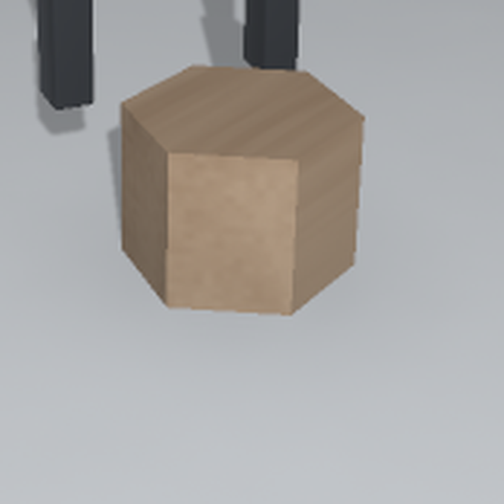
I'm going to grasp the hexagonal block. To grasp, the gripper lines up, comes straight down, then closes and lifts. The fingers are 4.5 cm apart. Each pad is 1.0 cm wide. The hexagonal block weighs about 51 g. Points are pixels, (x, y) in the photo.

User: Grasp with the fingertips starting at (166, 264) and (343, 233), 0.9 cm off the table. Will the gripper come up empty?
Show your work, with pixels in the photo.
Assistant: Way in: a finger hits the hexagonal block at (150, 136).
Answer: Yes
